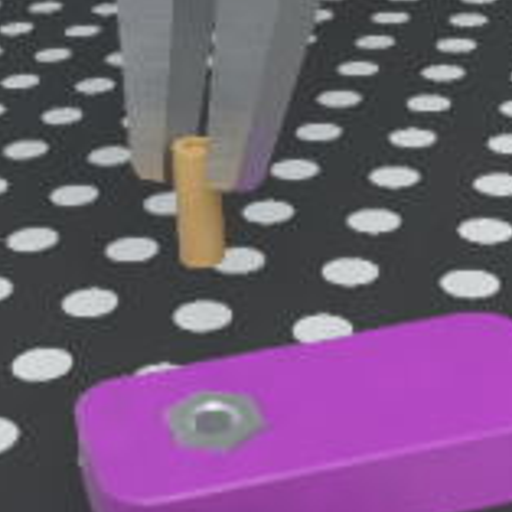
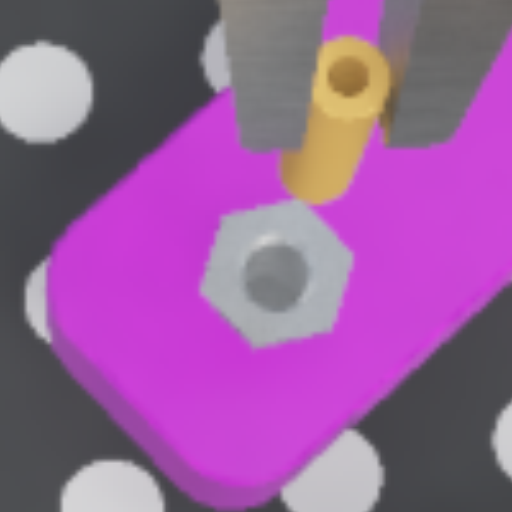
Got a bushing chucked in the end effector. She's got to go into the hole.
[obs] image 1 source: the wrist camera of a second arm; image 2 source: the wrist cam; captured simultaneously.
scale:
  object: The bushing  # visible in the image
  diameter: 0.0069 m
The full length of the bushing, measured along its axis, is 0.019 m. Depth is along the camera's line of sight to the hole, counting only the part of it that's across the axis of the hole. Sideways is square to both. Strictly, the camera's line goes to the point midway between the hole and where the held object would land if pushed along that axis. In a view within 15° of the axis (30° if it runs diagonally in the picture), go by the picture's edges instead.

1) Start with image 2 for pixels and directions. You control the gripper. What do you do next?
It's lined up and straight, so slide it straight in.

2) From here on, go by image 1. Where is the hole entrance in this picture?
x=213, y=417

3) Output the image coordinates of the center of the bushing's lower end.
x=202, y=257

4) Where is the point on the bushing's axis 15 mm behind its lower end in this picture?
x=196, y=168

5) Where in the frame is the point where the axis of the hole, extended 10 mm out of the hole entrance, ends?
x=209, y=365

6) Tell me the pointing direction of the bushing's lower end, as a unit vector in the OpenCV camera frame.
[0.09, 0.90, 0.42]

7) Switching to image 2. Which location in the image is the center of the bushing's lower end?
x=315, y=167

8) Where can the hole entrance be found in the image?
x=277, y=272

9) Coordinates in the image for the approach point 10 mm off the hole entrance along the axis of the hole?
x=288, y=241

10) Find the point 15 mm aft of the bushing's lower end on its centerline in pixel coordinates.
x=341, y=97

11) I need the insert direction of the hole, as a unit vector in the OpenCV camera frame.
[0.01, 0.10, 1.00]

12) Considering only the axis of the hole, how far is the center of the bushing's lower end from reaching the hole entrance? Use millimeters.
30 mm

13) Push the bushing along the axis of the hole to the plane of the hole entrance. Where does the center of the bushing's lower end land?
x=277, y=272

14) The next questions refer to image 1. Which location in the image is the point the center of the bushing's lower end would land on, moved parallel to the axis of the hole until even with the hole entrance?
x=213, y=417
